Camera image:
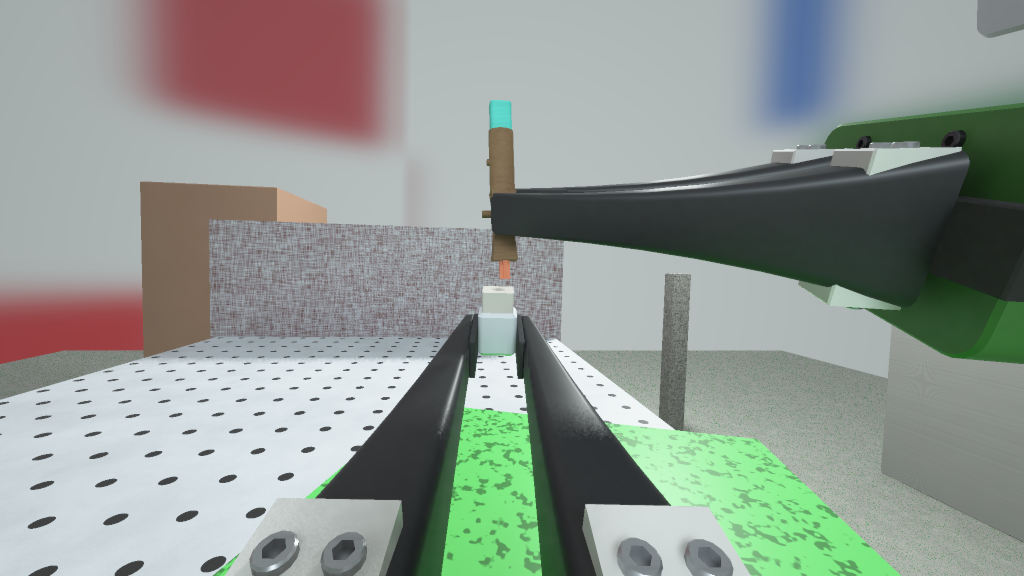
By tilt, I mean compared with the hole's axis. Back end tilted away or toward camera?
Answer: away
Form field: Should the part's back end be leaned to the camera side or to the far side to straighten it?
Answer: The back end should be leaned 14° to the camera side.
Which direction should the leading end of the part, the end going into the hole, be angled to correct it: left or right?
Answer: left
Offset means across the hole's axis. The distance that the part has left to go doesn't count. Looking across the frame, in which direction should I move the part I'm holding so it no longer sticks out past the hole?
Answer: To the left.
